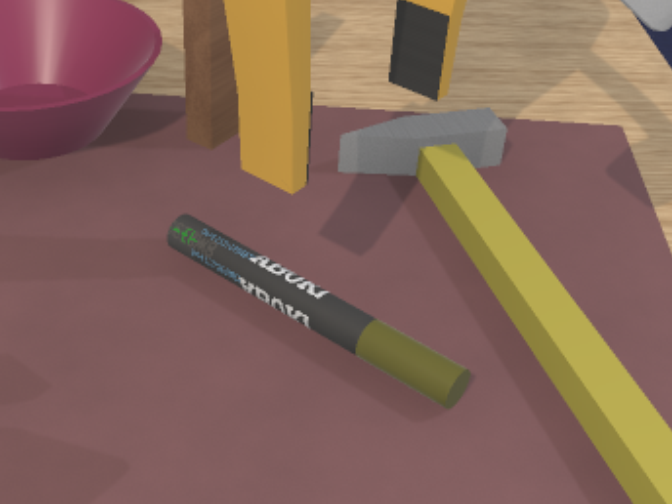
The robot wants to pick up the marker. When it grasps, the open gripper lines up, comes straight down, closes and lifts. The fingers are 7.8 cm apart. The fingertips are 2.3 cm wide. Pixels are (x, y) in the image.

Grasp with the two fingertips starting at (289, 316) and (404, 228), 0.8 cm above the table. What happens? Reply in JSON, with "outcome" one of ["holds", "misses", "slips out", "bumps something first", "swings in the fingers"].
{"outcome": "holds"}
